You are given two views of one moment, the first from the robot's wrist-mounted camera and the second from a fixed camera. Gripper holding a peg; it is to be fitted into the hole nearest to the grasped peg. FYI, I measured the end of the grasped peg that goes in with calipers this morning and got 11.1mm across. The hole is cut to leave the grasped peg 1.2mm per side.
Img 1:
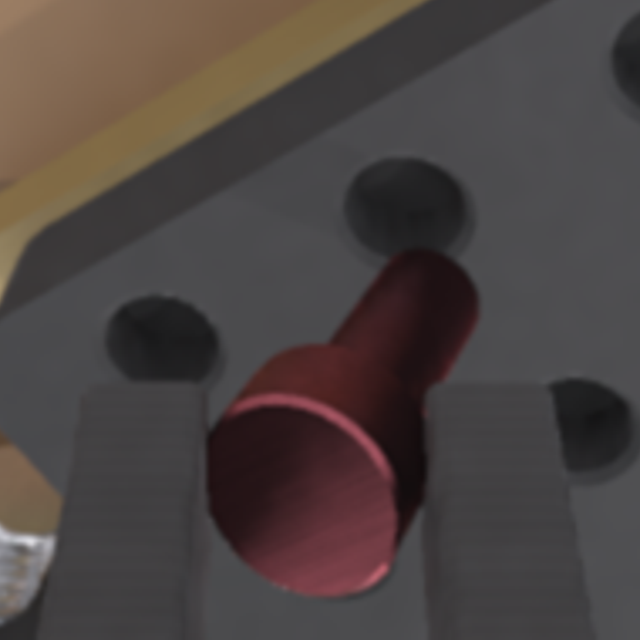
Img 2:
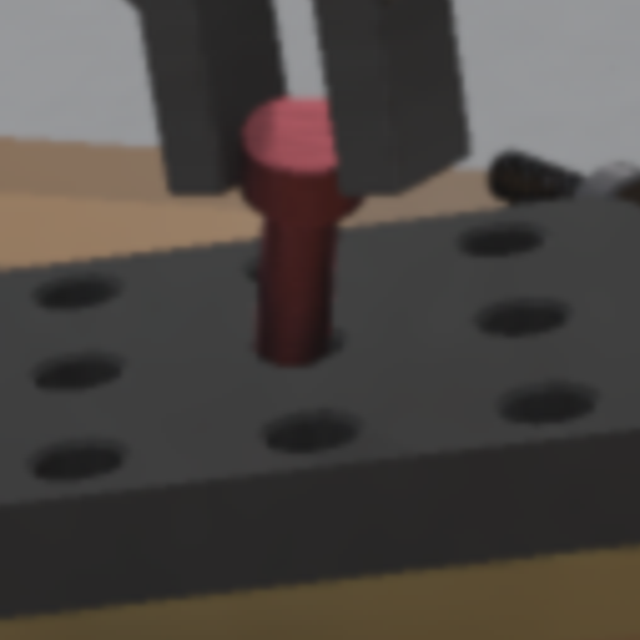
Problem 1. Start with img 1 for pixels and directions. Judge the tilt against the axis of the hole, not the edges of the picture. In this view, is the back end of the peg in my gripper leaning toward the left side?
Yes
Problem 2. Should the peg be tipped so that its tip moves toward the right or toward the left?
Its tip should move toward the left.
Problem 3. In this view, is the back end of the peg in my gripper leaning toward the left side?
Yes
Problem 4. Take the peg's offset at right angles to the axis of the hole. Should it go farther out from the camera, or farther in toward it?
Farther in toward the camera, 1.5 mm.
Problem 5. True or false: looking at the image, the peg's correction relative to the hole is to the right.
False
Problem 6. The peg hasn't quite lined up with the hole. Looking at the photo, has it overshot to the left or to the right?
It has overshot to the right.
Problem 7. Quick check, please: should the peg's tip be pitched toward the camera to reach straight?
Yes
